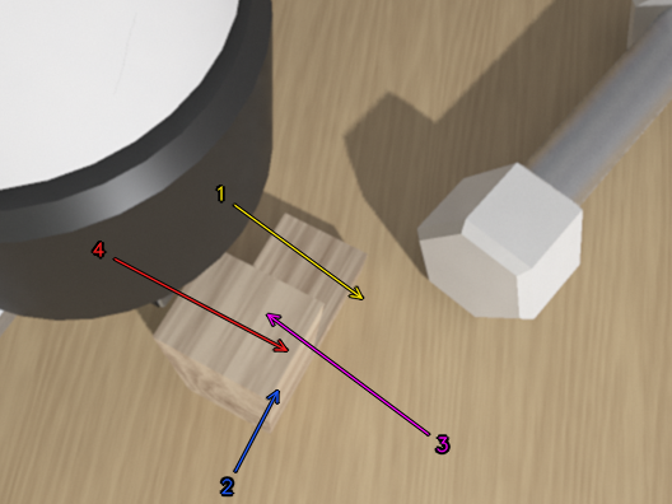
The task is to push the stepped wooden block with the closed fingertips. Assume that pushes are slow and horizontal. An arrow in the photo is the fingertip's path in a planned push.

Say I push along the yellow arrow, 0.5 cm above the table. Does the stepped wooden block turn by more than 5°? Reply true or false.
true
